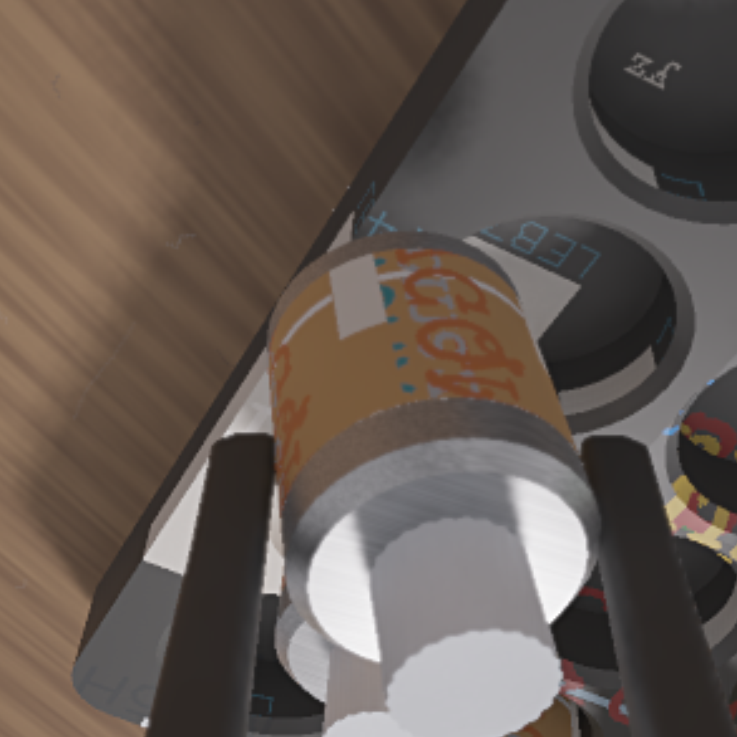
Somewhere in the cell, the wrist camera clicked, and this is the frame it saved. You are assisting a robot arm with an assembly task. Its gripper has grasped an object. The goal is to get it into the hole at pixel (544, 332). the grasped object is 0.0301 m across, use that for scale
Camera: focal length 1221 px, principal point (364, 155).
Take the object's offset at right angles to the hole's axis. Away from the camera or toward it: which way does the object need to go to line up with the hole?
away
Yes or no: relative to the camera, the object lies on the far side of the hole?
No
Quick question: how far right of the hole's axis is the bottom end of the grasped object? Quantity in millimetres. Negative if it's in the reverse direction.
-19
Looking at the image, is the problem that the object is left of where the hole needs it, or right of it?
It's left of it.
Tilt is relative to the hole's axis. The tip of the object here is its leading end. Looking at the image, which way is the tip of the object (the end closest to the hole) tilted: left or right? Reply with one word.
left
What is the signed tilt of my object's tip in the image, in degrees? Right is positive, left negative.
-10°
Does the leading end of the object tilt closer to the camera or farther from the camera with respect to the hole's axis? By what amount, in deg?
Farther, 2°
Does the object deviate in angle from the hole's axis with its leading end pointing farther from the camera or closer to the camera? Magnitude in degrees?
Farther, 2°
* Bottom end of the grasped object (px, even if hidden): (393, 327)
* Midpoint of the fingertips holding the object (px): (428, 450)
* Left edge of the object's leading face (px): (284, 341)
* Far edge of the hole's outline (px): (543, 427)
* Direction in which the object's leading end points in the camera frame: [-0.12, -0.51, 0.85]
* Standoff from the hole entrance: 13 mm
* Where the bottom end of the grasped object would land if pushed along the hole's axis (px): (397, 260)
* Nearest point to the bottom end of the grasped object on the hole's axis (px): (552, 402)
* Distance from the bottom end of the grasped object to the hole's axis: 22 mm
